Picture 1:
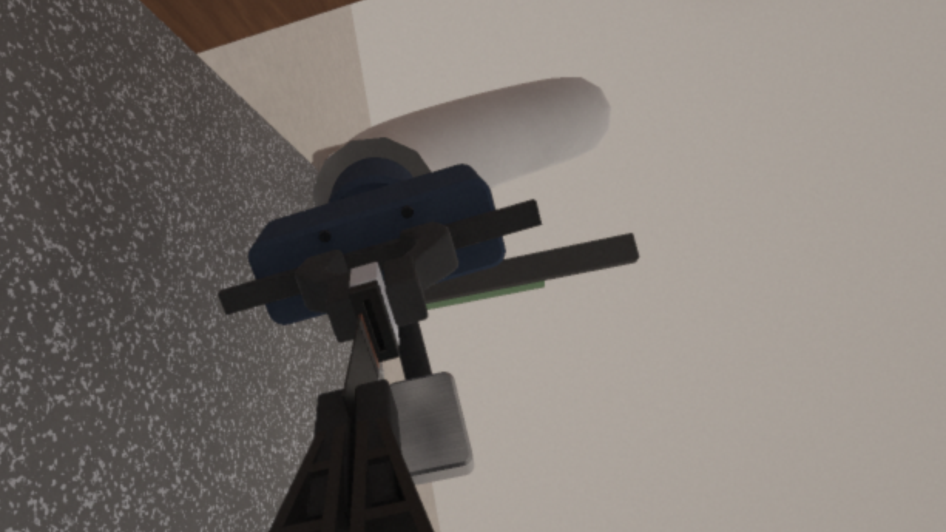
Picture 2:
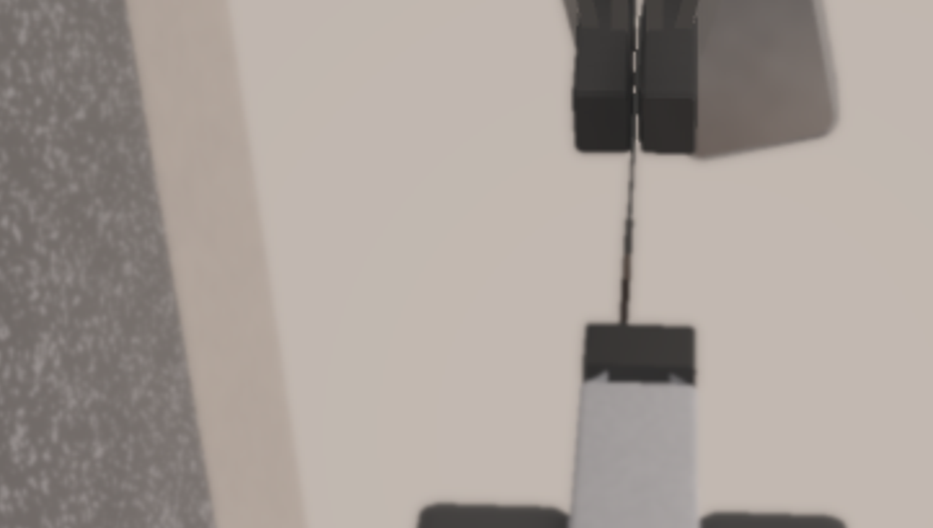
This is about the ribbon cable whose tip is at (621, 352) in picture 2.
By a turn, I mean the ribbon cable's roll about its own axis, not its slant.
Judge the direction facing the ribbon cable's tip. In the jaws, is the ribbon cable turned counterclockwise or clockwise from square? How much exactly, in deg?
Clockwise, 4 deg
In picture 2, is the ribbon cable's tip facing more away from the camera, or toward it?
Toward
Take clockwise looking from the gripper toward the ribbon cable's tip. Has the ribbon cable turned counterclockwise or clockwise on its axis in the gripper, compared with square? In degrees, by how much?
Counterclockwise, 4 deg
